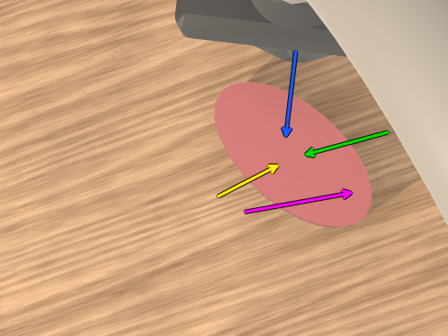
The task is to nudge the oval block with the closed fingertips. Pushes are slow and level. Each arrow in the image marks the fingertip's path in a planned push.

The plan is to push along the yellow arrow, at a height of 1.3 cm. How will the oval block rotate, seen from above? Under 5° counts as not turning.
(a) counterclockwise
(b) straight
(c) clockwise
b
